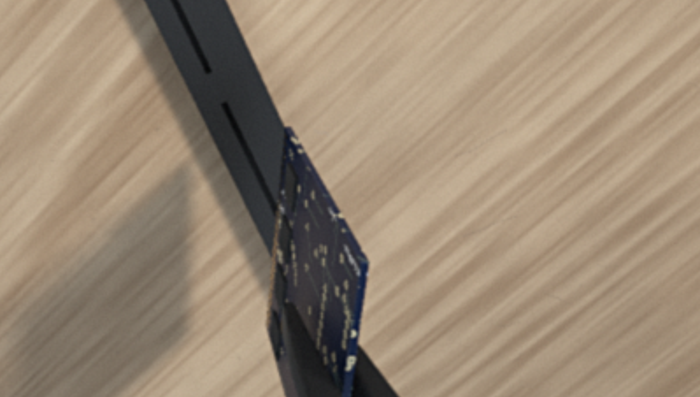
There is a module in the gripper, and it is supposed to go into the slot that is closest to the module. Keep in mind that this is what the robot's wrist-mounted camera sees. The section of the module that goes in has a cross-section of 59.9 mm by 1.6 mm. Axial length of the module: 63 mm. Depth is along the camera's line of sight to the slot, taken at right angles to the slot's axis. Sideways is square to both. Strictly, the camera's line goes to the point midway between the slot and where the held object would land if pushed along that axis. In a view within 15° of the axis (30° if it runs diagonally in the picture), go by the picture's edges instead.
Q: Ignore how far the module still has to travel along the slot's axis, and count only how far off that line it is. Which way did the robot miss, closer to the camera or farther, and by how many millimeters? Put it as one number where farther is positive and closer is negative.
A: +2 mm
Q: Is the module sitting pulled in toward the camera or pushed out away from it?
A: Pushed out away from the camera, 2 mm.
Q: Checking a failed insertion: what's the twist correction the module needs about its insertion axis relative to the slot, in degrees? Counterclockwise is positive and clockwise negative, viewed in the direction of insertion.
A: 27°
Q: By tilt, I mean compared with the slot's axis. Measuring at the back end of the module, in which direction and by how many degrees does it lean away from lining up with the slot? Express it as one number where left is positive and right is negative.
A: +5°
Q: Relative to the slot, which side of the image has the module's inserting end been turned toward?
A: Right
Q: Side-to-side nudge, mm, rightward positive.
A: 3 mm
